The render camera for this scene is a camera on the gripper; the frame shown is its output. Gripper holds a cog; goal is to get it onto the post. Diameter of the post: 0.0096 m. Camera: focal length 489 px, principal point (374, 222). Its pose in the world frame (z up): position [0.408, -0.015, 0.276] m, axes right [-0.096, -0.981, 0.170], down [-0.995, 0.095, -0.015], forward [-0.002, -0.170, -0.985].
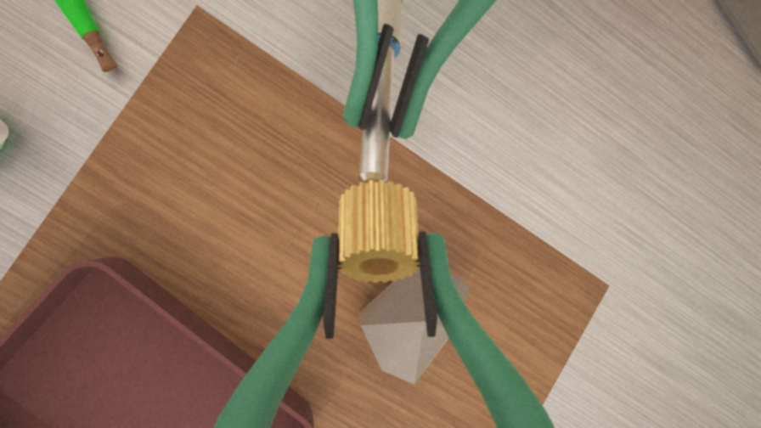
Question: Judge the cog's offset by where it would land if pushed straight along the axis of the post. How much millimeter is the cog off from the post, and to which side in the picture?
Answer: 2.0 mm to the right
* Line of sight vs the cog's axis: 58°
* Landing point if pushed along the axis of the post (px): (379, 180)
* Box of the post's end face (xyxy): [362, 178, 382, 187]
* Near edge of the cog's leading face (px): (378, 182)
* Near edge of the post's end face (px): (372, 178)
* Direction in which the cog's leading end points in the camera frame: [-0.01, -0.87, 0.49]

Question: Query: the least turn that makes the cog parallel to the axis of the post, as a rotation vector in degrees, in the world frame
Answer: [-2, -6, -3]
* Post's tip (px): (372, 183)
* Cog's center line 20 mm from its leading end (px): (378, 259)

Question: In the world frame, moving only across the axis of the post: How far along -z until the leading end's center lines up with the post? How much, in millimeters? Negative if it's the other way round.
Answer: 2.1
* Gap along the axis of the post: 7.6 mm

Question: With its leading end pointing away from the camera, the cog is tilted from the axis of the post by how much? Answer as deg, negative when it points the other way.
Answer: 5

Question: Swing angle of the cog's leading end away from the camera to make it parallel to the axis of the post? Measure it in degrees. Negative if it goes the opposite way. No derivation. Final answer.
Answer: -5
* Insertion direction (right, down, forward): [0.06, -0.91, 0.41]

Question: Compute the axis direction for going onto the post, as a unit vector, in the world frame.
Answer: [0.90, -0.21, -0.38]
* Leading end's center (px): (377, 201)

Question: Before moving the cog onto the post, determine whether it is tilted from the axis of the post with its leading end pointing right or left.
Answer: Left

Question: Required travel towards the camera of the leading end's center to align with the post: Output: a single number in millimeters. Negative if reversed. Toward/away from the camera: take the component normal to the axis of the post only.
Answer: -2.0

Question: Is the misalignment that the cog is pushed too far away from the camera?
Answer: No
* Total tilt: 7°
